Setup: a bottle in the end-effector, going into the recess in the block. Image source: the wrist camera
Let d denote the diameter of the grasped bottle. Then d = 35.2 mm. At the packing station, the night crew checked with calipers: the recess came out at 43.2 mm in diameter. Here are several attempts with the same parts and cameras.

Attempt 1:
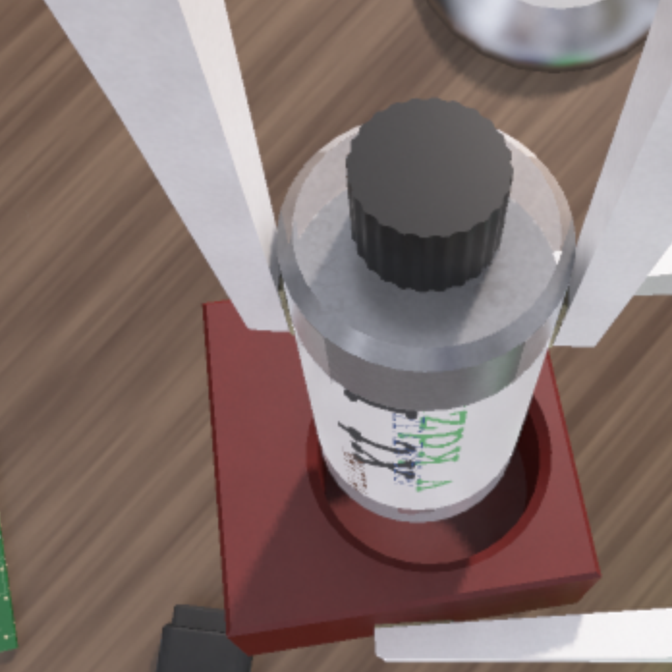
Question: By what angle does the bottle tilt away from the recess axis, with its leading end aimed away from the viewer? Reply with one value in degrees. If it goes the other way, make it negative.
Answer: 0
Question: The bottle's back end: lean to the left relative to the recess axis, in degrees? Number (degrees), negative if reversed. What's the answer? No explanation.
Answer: 0
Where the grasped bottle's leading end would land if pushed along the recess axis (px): (416, 448)
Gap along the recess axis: 10.8 mm

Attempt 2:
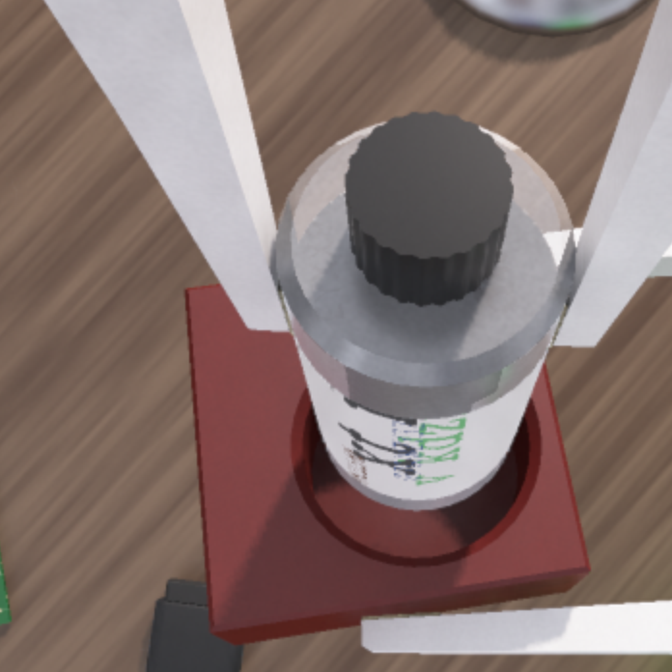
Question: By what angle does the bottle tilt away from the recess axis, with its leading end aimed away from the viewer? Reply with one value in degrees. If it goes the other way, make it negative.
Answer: 0
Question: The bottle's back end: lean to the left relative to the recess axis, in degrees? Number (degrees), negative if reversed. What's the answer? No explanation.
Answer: 0
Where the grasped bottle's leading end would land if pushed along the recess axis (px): (417, 427)
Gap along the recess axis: 6.3 mm

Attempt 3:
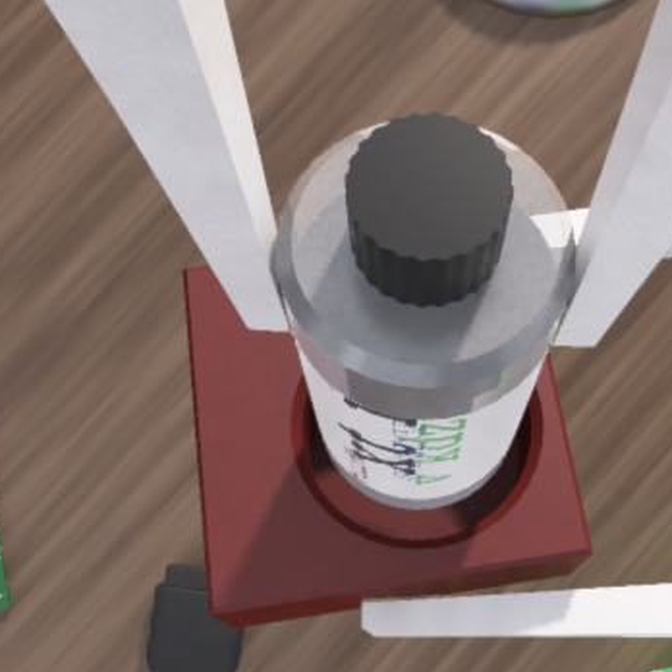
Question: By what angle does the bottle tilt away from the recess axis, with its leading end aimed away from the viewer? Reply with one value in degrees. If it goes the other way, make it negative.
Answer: 0
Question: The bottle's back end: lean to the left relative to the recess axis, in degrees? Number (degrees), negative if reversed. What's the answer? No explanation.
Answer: 0
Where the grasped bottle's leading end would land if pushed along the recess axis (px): (417, 421)
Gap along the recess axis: 3.4 mm

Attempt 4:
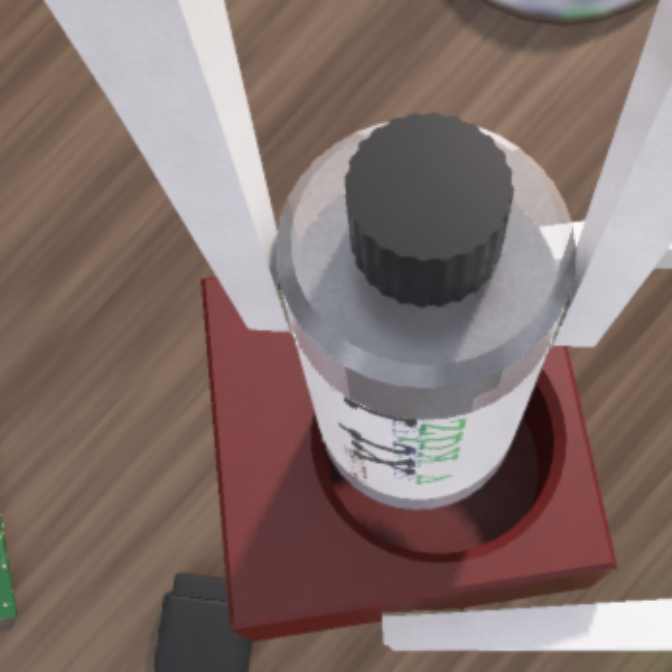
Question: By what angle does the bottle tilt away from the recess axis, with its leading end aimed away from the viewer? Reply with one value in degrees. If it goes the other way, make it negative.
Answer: 0
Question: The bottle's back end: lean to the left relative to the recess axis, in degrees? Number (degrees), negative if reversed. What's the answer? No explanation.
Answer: 0
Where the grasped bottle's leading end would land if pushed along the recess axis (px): (417, 419)
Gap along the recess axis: 2.4 mm

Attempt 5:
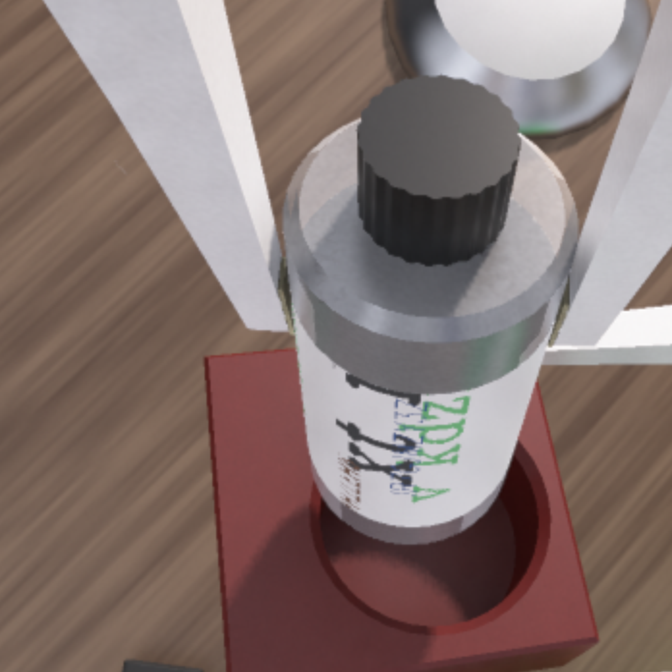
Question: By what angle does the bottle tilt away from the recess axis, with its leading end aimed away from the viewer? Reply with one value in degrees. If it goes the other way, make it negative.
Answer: -2
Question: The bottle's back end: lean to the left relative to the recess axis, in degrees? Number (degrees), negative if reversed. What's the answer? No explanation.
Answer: 5
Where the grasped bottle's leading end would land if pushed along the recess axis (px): (398, 485)
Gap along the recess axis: 17.4 mm
